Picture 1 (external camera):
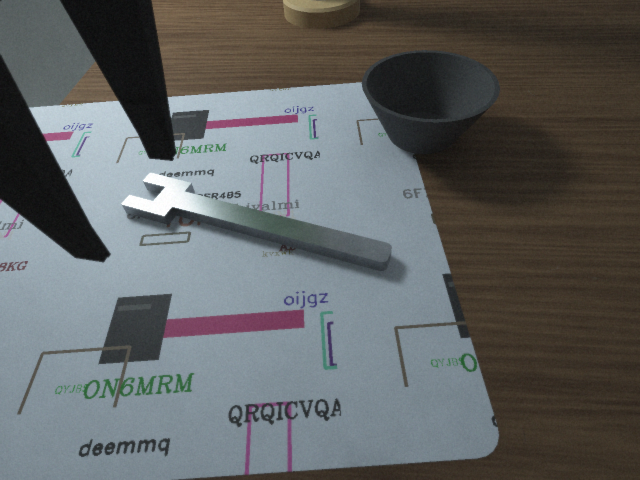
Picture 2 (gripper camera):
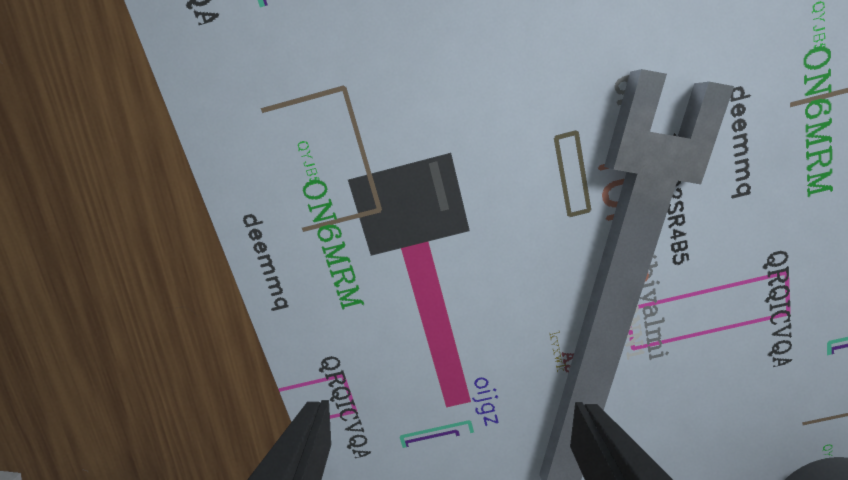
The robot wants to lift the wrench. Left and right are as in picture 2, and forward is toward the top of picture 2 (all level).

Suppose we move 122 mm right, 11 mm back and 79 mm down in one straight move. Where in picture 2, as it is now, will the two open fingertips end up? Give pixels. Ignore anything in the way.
(676, 314) and (811, 316)

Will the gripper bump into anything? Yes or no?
No

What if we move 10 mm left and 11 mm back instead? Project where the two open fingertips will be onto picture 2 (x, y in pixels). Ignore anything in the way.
(289, 461) and (524, 462)

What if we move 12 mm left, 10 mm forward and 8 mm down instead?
(283, 361) and (512, 363)

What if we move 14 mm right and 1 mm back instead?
(393, 427) and (633, 429)

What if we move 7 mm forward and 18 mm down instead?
(343, 351) and (552, 353)

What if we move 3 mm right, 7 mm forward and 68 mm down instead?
(375, 282) and (523, 284)
